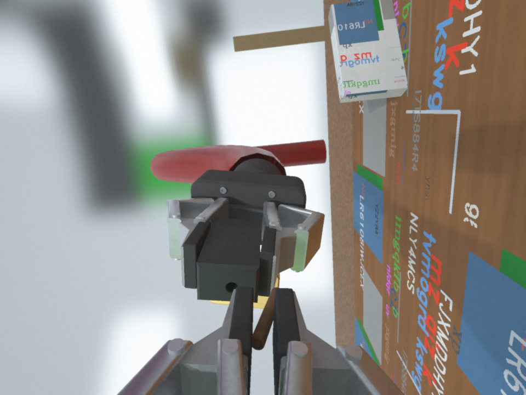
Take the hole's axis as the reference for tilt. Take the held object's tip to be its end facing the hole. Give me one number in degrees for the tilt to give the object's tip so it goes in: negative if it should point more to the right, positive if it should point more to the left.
+14°
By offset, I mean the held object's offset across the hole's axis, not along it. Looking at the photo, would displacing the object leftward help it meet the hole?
Yes
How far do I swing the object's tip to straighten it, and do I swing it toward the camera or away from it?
10°, toward the camera
